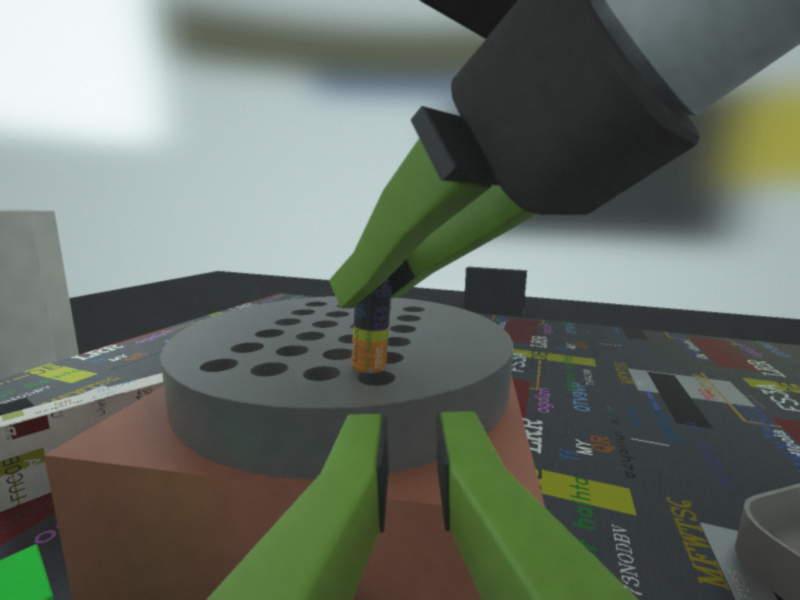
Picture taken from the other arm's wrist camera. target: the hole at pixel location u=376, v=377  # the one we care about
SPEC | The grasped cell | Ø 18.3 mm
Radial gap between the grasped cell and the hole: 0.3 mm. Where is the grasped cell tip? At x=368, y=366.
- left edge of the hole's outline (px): x=357, y=377
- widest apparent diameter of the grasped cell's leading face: 35 px
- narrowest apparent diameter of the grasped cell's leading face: 13 px
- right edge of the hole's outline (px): x=395, y=377
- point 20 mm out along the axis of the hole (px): x=376, y=339
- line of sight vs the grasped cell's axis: 68°
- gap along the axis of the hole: 1.1 mm
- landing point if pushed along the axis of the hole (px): x=368, y=368
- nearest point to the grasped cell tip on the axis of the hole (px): x=376, y=375

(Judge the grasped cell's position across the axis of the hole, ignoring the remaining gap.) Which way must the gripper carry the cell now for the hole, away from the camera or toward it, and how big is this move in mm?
Toward the camera, 11.7 mm.

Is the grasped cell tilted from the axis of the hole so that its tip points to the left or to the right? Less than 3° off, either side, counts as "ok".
left

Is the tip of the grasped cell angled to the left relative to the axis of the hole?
yes
